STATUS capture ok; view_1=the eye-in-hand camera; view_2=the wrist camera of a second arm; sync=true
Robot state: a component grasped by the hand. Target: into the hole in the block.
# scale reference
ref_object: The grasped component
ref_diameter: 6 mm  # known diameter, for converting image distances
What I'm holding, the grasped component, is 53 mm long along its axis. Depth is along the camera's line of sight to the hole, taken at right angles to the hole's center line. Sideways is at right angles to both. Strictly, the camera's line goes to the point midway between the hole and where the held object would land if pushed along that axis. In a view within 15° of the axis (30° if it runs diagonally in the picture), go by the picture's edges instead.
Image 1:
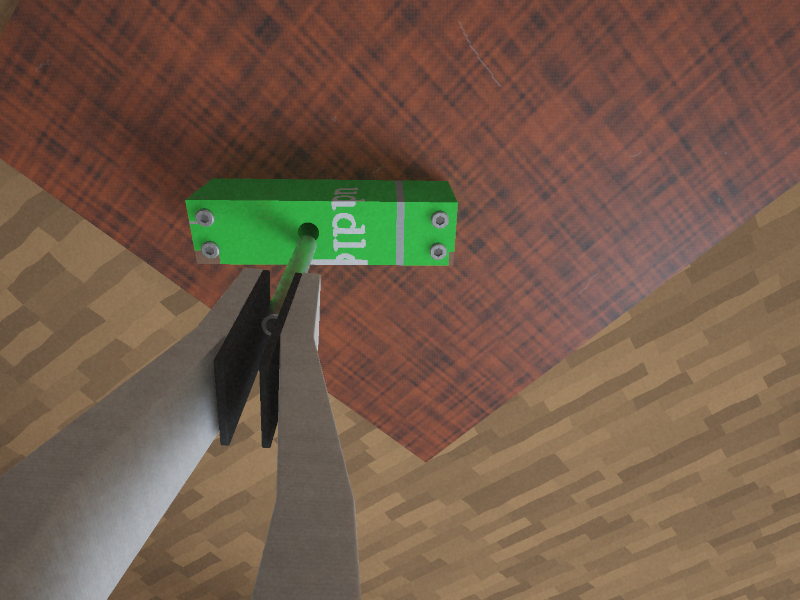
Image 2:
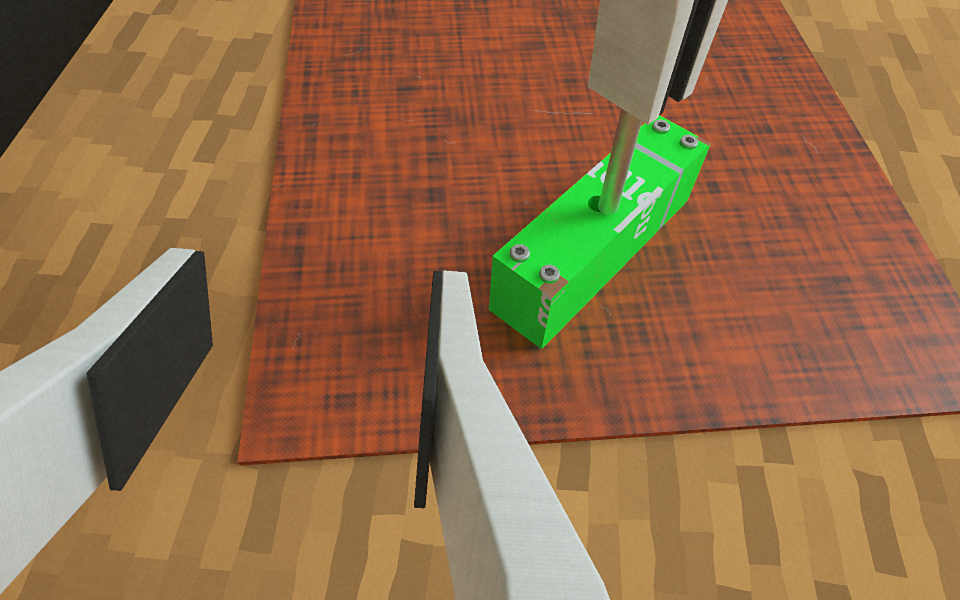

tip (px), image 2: (608, 207)
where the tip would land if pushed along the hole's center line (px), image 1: (307, 242)
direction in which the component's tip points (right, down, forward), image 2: [-0.02, 0.58, 0.82]
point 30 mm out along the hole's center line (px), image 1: (293, 270)
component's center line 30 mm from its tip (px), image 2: (628, 128)
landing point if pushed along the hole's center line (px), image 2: (607, 210)
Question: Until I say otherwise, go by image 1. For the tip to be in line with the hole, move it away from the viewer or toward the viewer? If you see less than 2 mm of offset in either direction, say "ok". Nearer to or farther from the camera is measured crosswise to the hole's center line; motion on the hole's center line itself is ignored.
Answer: toward
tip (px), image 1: (307, 244)
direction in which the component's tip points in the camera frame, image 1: [-0.03, -0.45, 0.89]
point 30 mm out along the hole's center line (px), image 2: (618, 126)
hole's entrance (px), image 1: (308, 232)
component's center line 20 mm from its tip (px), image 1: (297, 268)
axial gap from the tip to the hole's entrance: 1.4 mm
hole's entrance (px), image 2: (598, 203)
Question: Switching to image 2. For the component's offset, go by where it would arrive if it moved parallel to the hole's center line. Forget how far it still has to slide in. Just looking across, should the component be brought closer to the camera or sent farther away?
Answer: farther away
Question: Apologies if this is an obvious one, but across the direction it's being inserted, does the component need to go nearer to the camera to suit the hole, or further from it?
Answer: further
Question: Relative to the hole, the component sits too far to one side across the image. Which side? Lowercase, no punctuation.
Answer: right
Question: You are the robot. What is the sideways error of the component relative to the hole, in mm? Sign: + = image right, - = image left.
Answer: +3.0 mm
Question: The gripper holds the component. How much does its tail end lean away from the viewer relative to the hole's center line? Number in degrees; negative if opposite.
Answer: 0
